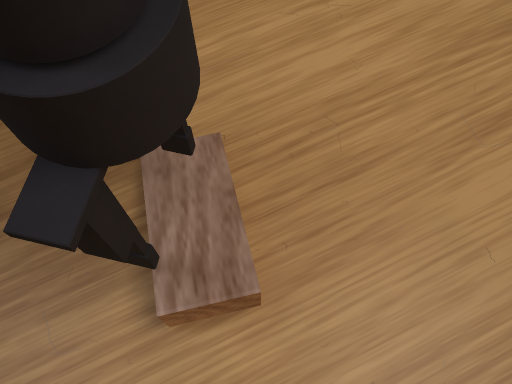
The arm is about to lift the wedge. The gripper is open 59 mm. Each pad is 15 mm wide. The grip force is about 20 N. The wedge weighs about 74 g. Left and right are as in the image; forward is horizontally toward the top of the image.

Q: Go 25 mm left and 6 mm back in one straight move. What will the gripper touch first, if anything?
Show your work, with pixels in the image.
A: Path of the gripper's tip: (161, 200) to (114, 211)
Height above the table: 38 mm to 38 mm
Nothing is in the way.
Answer: Nothing
